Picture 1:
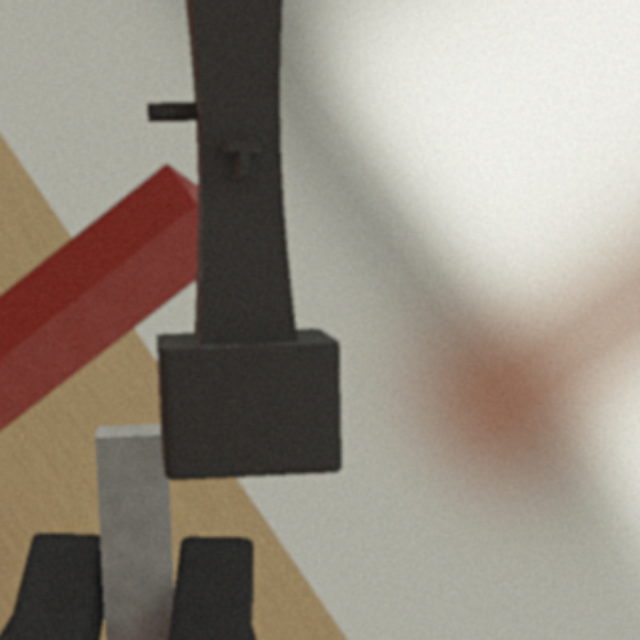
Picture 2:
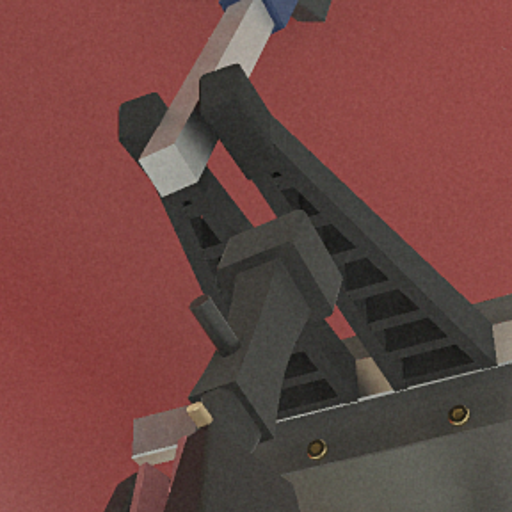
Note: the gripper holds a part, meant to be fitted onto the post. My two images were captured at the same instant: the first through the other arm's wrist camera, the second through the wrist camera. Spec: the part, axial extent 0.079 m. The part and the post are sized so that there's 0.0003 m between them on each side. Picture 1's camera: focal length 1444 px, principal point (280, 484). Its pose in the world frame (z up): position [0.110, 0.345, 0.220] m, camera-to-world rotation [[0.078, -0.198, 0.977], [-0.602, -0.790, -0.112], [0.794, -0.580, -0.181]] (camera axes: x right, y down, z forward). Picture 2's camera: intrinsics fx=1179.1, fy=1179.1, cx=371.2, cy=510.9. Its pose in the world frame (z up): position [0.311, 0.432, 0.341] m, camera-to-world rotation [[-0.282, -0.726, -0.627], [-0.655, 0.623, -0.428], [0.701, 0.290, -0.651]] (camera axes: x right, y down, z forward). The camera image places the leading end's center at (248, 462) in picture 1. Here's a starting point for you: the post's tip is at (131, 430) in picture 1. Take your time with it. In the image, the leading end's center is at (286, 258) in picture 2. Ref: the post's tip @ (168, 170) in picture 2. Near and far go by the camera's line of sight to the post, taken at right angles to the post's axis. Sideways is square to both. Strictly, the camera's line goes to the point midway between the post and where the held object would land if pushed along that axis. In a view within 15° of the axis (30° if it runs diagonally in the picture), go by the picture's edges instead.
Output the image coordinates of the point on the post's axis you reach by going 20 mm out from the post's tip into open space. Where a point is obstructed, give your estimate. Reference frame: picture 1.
(120, 217)
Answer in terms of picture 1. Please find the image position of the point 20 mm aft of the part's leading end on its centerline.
(239, 214)
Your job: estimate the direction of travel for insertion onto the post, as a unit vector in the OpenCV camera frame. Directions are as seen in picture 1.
[0.03, 0.98, 0.20]
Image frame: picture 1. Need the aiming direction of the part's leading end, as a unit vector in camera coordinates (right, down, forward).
[0.03, 0.98, 0.19]
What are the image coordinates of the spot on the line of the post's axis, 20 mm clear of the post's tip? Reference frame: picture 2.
(132, 237)
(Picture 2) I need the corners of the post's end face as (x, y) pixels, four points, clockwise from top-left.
(138, 160), (174, 143), (197, 181), (162, 197)
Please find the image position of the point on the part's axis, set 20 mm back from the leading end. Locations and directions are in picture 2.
(262, 328)
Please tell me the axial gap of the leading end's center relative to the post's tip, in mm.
0
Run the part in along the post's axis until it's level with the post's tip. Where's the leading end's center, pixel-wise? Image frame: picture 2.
(286, 258)
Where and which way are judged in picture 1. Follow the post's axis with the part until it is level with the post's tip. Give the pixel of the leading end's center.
(248, 464)
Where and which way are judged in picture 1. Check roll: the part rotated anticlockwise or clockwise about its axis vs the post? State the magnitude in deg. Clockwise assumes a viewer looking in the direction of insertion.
0°
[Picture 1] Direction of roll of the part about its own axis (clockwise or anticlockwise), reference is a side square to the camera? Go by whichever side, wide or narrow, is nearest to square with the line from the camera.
anticlockwise
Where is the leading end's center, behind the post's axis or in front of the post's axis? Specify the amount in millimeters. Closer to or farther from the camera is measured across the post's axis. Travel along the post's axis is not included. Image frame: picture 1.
20 mm in front
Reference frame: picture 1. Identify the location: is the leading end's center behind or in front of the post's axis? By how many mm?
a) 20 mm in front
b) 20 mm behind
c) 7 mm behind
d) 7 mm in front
a
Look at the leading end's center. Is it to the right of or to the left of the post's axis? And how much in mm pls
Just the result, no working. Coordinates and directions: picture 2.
22 mm right
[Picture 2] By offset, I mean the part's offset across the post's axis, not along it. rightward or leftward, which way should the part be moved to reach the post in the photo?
leftward
